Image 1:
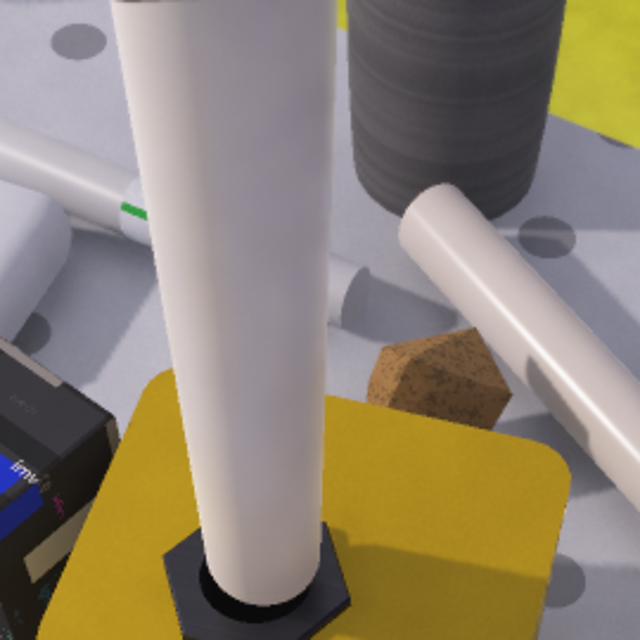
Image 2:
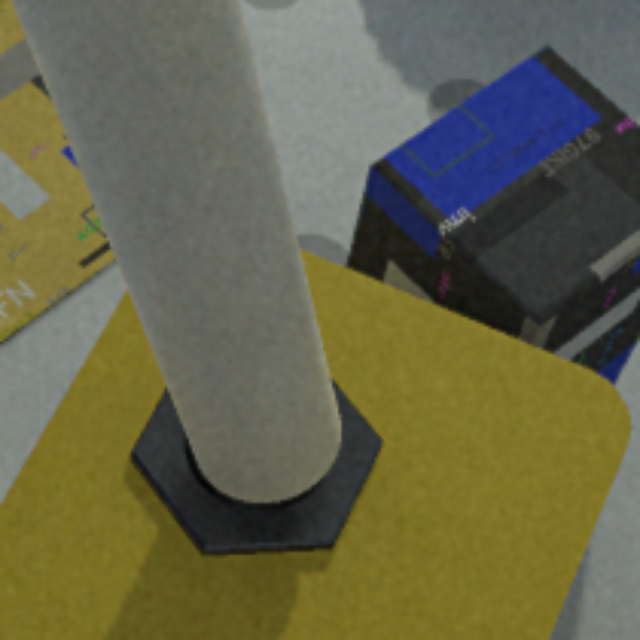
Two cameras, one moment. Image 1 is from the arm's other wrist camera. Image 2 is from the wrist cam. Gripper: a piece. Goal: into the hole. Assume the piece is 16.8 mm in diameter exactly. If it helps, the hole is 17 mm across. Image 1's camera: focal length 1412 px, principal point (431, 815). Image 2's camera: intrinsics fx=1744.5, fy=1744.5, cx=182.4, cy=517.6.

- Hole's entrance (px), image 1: (256, 575)
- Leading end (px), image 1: (263, 551)
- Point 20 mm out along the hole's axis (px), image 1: (247, 490)
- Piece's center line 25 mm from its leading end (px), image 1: (258, 477)
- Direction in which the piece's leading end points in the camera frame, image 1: [-0.09, 0.21, 0.97]
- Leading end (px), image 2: (267, 435)
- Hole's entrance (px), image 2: (257, 445)
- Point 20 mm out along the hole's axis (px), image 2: (274, 354)
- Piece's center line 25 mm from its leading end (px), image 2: (228, 315)
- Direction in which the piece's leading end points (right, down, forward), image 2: [0.20, 0.44, 0.88]
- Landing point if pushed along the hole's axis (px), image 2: (263, 456)
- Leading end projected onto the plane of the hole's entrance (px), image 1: (265, 571)
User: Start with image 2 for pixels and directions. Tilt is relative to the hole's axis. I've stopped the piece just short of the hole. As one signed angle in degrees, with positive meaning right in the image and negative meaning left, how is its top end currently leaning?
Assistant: -14°
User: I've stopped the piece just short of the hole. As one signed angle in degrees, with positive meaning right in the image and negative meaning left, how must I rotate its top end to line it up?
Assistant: 14°
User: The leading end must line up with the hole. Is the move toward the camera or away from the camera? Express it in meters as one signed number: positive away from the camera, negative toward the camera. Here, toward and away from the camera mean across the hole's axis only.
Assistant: 0.001
